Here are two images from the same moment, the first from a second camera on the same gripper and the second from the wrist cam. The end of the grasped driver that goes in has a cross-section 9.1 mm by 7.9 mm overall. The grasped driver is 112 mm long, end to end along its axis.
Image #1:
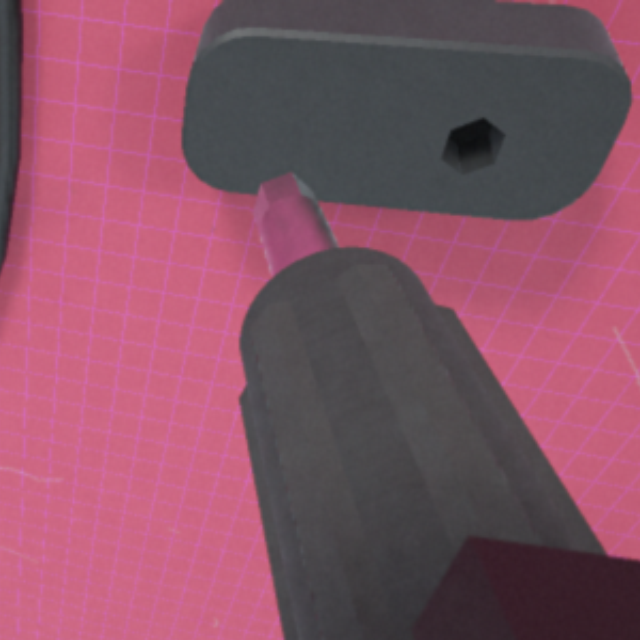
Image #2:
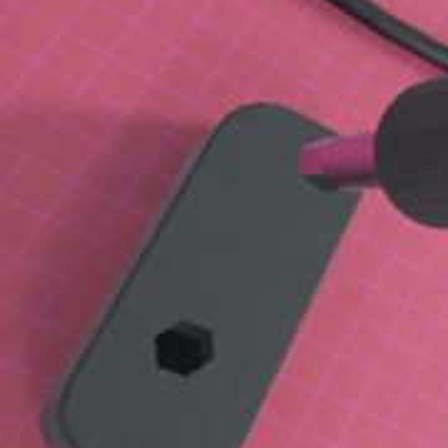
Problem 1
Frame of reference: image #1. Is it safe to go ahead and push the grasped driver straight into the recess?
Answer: No. Swing the grasped driver's tail end 12° left and 6° farther from the camera, pivoting on its leading end. Turn it 7° counterclockwise, as seen from its tail end. Shift the grasped driver 28.4 mm right and 10.1 mm farther from the camera. Then push it straight in.

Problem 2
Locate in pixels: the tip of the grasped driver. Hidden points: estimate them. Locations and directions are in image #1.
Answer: [281, 201]

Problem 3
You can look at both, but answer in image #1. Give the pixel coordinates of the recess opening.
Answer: [472, 147]

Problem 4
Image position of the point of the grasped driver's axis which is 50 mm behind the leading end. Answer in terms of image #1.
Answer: [347, 372]

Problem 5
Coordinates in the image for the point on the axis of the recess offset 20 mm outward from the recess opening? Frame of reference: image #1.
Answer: [483, 208]

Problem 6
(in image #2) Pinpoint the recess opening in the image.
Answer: [185, 348]

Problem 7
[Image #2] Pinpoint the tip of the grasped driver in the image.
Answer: [323, 164]

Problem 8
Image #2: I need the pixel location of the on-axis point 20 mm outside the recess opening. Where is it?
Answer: [216, 331]

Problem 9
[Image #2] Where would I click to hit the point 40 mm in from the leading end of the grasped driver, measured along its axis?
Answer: [441, 154]

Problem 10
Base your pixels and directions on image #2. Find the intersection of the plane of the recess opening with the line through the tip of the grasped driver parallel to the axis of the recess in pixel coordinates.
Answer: [274, 201]

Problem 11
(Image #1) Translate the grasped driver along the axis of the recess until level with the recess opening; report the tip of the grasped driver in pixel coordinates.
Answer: [291, 121]

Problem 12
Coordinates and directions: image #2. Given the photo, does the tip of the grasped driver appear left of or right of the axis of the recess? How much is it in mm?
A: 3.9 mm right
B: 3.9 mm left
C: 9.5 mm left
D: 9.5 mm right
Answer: D

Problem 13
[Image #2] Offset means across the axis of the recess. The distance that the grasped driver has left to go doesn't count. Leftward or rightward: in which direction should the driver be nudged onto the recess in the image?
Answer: Leftward

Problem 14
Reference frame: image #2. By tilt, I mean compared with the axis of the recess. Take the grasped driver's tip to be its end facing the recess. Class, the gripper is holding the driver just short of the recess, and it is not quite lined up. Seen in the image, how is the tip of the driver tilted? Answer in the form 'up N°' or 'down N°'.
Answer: up 12°

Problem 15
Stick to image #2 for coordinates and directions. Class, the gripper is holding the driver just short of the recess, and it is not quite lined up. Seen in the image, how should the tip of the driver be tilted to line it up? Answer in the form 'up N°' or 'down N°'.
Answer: down 12°
